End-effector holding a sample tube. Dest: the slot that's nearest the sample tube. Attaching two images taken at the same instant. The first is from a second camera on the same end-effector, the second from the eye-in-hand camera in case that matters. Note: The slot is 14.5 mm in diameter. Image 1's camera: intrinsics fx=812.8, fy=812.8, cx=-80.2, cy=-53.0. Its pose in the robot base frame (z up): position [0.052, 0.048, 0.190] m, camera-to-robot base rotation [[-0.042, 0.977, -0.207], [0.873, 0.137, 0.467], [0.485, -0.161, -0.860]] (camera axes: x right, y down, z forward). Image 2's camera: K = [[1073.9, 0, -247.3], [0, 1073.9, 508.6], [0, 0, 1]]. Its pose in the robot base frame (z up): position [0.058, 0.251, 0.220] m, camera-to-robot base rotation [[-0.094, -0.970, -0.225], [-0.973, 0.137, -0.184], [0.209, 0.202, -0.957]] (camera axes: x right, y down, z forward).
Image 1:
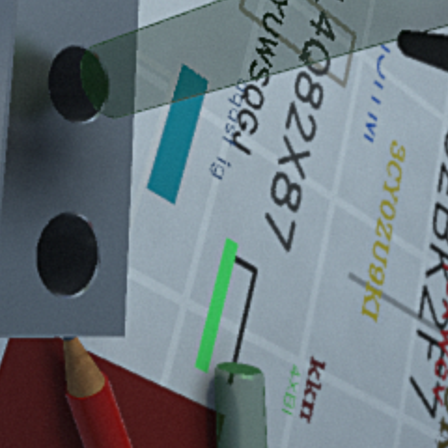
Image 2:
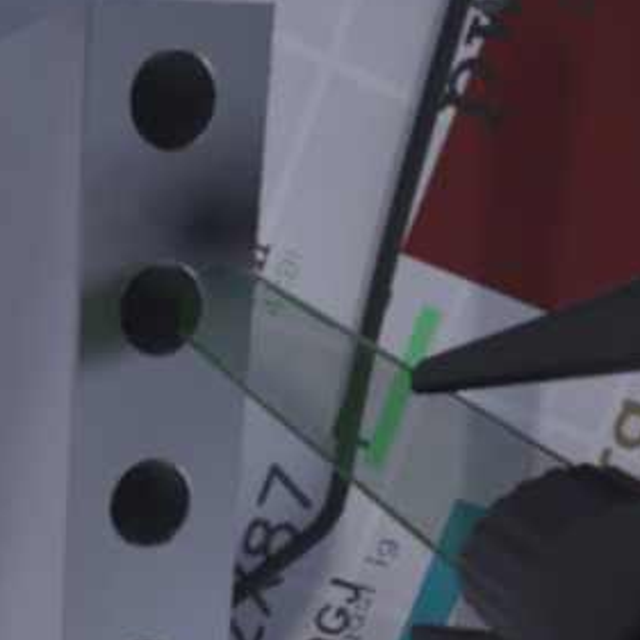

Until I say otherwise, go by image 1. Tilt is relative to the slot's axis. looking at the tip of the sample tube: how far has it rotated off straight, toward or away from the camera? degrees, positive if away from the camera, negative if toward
-13°
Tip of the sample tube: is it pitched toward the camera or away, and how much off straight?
Toward, 13°
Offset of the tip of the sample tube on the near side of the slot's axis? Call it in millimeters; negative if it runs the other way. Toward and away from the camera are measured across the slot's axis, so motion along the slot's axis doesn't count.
3.1
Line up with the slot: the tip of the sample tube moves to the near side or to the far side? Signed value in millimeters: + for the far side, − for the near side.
3.1
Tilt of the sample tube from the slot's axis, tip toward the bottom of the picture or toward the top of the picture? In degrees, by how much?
13° down
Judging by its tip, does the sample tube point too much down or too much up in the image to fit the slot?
down
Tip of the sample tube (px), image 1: [102, 82]
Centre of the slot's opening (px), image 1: [79, 84]
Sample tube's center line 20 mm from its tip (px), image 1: [198, 51]
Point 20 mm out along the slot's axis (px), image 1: [154, 82]
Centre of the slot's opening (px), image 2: [163, 309]
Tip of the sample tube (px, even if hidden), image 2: [220, 308]
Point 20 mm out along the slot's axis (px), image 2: [244, 312]
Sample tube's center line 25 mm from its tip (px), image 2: [299, 365]
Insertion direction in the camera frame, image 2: [-0.21, -0.20, 0.96]
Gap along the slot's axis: 10.0 mm
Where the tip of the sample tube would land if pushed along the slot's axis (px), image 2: [180, 307]
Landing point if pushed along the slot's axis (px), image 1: [66, 83]
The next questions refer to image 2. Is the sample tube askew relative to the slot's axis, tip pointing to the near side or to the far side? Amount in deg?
10° to the far side
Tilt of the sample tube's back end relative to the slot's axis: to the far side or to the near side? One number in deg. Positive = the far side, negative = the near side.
-10
